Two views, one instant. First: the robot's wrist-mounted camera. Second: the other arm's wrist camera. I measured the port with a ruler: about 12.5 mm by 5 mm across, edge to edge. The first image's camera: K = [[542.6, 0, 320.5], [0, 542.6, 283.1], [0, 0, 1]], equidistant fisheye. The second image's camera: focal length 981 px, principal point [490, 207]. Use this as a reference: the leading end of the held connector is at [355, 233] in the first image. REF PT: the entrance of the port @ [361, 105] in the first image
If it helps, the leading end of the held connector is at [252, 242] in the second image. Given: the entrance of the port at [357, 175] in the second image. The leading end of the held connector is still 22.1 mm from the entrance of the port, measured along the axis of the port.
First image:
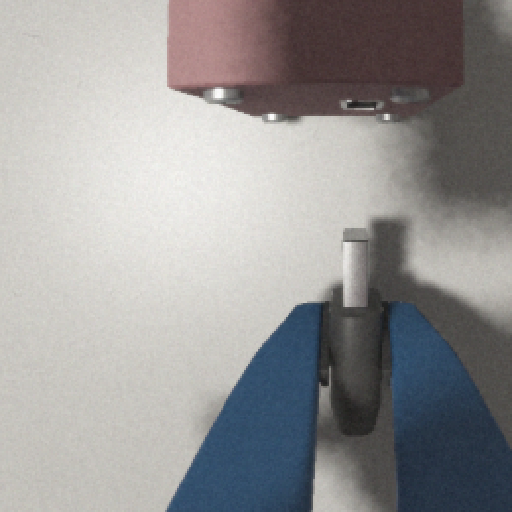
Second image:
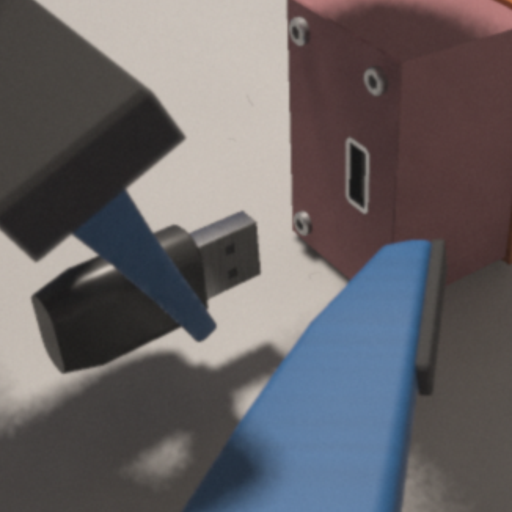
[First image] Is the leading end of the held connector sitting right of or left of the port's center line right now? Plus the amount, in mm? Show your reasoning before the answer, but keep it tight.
Tip at [355, 233], port at [361, 105]
Gap along the axis ≈ 22.1 mm
Pushed straight in, it lands at [356, 108]
Its miss has a component of 5.3 px left
Scale that way ≈ 5.97 px/mm
Offset = 5.3 / 5.97 = 0.9 mm
Final answer: Left, 0.9 mm
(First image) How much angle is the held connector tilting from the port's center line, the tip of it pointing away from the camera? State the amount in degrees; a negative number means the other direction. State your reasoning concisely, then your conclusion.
Tip at [355, 233]
30 mm back along its center line: [355, 387]
If it were straight, that would be at [352, 389]
The difference has a component of 2.3 px away from the camera
At about 2.15 px/mm, that's 2.3 / 2.15 = 1.1 mm
Its tail end leans asin(1.1 / 30) = 2° that way, so its tip points towards the camera
Final answer: -2
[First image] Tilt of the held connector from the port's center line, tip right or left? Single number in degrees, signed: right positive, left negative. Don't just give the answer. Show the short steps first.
Tip at [355, 233]
30 mm back along its center line: [355, 387]
If it were straight, that would be at [352, 389]
The difference has a component of 3.3 px right
At about 5.18 px/mm, that's 3.3 / 5.18 = 0.6 mm
Its tail end leans asin(0.6 / 30) = 1° that way, so its tip points left
Final answer: -1
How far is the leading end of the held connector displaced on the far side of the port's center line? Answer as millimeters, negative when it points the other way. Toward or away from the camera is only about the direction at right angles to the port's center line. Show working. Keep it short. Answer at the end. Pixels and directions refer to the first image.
The first image: tip at [355, 233], port at [361, 105]
The second image: tip at [252, 242], port at [357, 175]
Let g be the gap along the axis, d the offset away from the first image's camera, and s the offset to the right in the first image
s ≈ -0.9 mm
In the first image it looks 22.6 mm out along the axis: 1.0 g + 0.09 d = 22.6
In the second image it looks 4.4 mm across the axis (down is positive): 0.78 d + 0.62 s = 4.4
Solving: g = 22.0 mm, d = 6.4 mm
Final answer: 6.4
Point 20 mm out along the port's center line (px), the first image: [360, 226]
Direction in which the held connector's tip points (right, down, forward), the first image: [-0.02, -0.96, -0.27]
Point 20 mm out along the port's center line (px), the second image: [264, 211]
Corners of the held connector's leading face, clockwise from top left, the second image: [242, 209], [257, 221], [262, 274], [248, 262]
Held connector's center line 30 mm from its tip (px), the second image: [90, 315]
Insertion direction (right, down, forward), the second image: [0.73, -0.33, 0.60]
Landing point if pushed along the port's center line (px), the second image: [354, 201]
